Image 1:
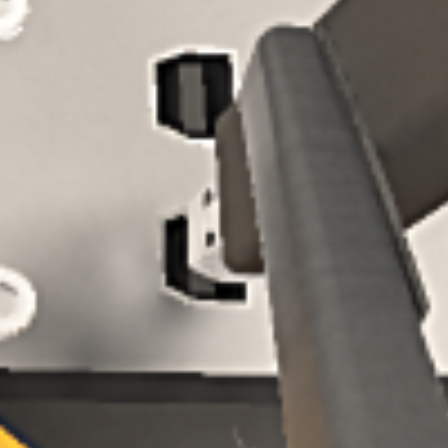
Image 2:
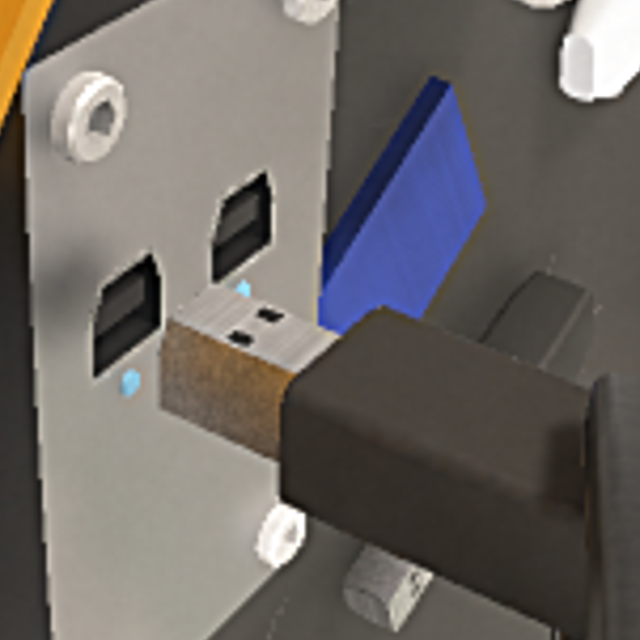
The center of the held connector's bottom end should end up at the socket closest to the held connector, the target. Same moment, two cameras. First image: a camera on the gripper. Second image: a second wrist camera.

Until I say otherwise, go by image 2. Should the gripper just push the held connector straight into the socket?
Yes. It's lined up and straight, so guide it straight in.
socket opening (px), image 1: (204, 255)
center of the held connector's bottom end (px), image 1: (226, 238)
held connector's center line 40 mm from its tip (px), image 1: (427, 75)
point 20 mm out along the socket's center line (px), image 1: (287, 189)
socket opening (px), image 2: (127, 311)
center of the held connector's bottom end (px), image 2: (189, 340)
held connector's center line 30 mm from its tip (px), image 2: (555, 500)
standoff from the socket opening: 6 mm
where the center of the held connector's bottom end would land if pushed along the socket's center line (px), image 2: (127, 312)
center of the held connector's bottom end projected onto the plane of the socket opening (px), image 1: (204, 255)
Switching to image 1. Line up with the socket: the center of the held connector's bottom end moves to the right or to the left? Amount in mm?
0 mm
